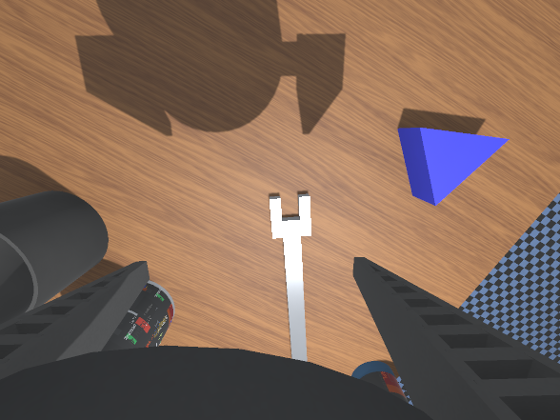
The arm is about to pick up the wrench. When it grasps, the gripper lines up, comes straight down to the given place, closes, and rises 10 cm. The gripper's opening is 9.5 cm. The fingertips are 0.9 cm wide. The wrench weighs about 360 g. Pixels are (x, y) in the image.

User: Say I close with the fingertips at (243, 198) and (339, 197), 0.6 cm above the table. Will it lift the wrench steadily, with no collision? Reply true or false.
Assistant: false
